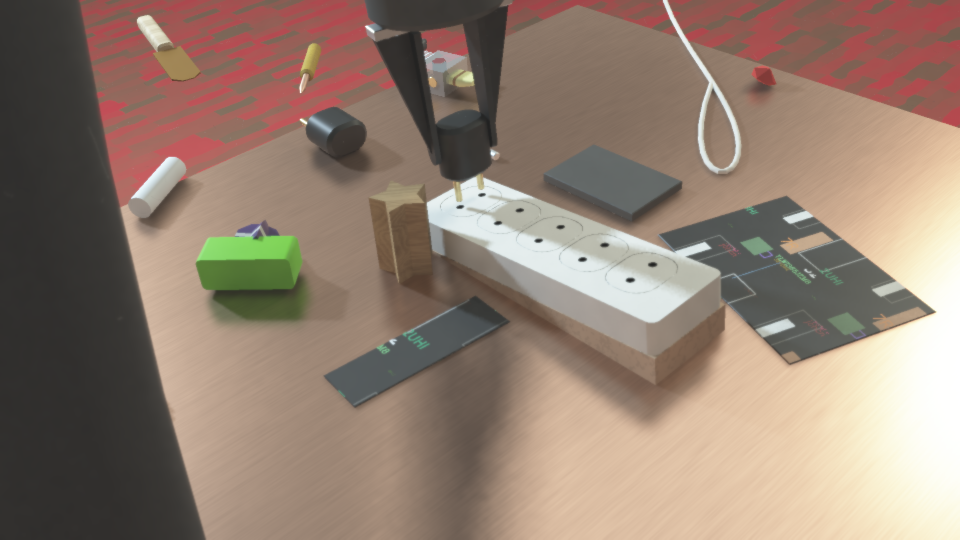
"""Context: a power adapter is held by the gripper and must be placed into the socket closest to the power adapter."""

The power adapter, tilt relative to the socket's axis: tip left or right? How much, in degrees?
0°

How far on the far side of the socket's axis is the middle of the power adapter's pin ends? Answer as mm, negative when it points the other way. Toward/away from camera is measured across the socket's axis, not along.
0

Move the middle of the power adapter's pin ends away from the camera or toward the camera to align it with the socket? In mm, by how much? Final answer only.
0 mm

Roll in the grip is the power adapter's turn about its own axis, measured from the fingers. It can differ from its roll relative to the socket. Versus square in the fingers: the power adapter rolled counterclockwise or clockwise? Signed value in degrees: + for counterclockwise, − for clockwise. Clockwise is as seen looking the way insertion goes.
19

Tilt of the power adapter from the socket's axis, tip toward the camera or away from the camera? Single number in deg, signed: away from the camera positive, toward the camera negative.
0
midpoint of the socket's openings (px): (471, 200)
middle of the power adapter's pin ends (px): (470, 194)
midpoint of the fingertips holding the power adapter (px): (464, 154)
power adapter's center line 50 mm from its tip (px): (459, 123)
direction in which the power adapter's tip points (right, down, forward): [0.13, 0.83, 0.54]
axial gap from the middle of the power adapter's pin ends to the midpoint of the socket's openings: 4 mm
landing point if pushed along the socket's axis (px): (471, 200)
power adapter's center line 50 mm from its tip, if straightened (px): (459, 123)
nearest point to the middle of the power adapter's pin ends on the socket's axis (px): (470, 195)
